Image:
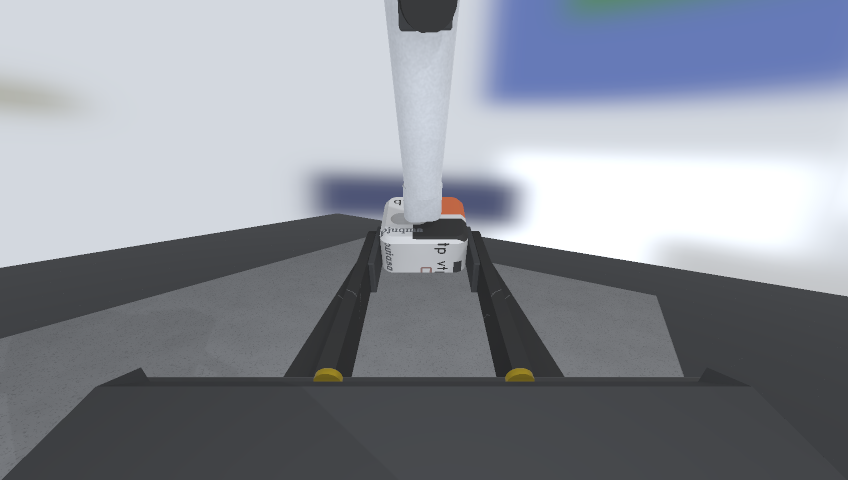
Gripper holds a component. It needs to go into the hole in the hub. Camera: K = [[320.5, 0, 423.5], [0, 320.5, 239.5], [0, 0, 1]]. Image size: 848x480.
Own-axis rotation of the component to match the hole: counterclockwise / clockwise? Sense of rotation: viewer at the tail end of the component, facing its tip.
Clockwise
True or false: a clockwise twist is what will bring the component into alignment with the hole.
True
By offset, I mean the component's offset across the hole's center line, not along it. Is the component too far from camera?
No
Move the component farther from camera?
Yes
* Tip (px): (422, 216)
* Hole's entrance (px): (409, 218)
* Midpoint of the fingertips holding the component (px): (418, 26)
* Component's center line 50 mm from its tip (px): (422, 61)
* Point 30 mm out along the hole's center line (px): (406, 141)
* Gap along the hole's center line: 3.7 mm
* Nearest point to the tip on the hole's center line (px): (408, 210)
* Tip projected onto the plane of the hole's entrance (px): (422, 224)
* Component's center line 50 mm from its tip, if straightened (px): (422, 61)
